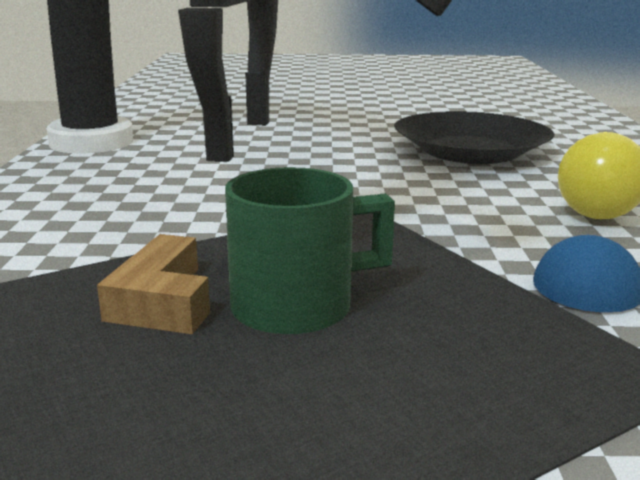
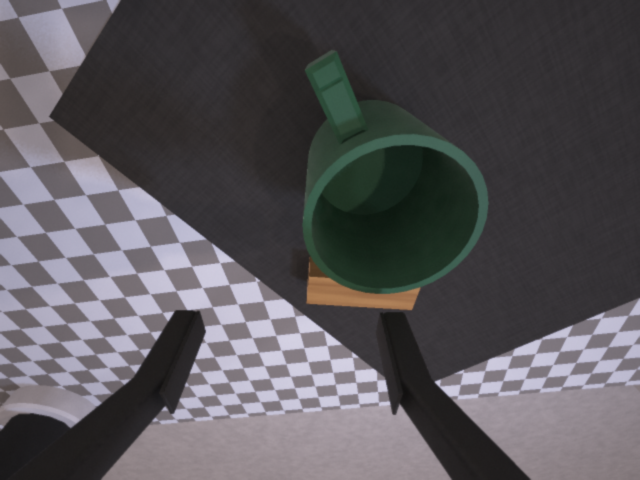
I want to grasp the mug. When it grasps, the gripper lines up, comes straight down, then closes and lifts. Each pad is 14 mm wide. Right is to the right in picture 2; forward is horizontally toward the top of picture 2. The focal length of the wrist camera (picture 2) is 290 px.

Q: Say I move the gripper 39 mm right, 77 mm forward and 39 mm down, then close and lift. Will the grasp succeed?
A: Yes.

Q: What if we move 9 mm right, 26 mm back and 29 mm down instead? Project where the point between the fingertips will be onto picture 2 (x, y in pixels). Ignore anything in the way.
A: (312, 312)

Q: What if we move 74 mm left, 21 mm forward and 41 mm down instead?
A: (150, 231)
